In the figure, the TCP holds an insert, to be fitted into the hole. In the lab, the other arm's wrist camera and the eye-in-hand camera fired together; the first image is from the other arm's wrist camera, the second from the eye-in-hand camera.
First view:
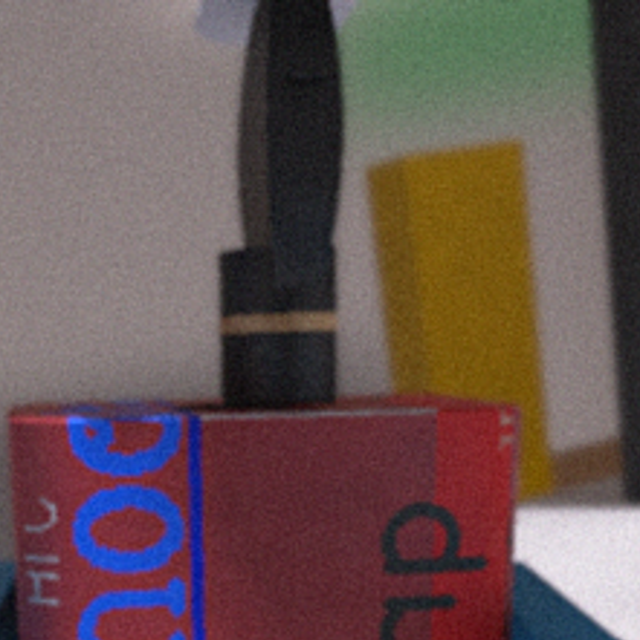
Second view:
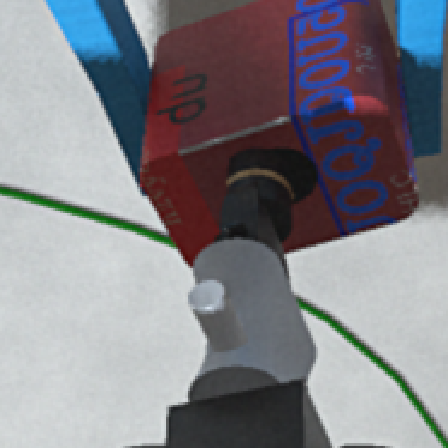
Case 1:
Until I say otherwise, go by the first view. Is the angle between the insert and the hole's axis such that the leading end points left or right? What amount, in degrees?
0°
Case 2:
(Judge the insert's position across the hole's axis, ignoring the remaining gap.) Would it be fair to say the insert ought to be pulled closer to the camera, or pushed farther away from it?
pushed
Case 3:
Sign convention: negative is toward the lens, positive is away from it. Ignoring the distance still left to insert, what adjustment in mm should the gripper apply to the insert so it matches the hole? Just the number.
1
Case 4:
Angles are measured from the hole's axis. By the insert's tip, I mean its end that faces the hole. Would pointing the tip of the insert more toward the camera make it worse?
Yes
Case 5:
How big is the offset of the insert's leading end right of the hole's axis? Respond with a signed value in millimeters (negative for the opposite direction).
3
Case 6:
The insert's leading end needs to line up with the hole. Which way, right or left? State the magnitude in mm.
3 mm left
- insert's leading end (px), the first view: [288, 403]
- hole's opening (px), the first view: [243, 406]
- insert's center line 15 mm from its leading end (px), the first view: [286, 190]
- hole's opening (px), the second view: [281, 177]
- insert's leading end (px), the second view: [256, 174]
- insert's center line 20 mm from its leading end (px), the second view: [257, 271]
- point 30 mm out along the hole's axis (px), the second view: [282, 324]
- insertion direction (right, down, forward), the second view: [0.01, -0.76, 0.65]
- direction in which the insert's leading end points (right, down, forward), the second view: [-0.01, -0.78, 0.62]
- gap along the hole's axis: 0 mm
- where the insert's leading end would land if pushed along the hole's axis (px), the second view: [256, 172]
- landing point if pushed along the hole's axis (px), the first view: [288, 407]
